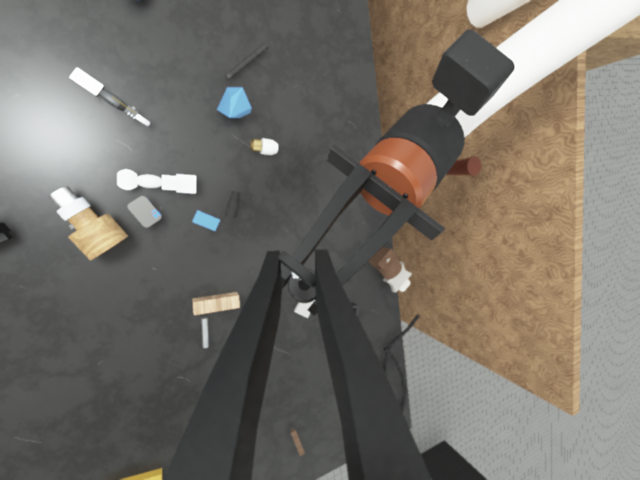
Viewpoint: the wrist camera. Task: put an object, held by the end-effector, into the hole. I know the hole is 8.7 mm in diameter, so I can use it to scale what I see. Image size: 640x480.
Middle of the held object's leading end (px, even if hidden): (298, 273)
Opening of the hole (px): (304, 284)
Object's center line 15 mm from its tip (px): (298, 270)
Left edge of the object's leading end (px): (291, 273)
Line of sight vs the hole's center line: 5°
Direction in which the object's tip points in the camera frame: [-0.05, 0.22, 0.97]
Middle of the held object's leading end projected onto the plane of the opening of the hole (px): (299, 278)
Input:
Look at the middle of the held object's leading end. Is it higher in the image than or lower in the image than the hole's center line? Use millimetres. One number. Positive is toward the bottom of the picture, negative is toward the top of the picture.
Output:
-3.6
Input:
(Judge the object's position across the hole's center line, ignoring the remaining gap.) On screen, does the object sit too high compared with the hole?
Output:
Yes
